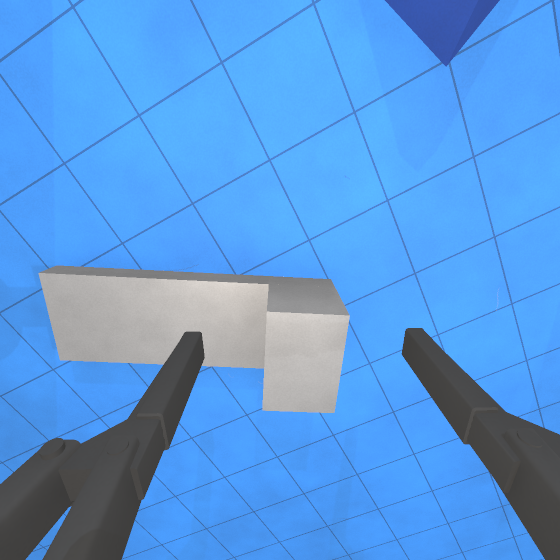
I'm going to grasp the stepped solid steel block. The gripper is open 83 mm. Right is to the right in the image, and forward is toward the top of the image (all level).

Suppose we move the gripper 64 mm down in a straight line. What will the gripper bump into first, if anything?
The stepped solid steel block
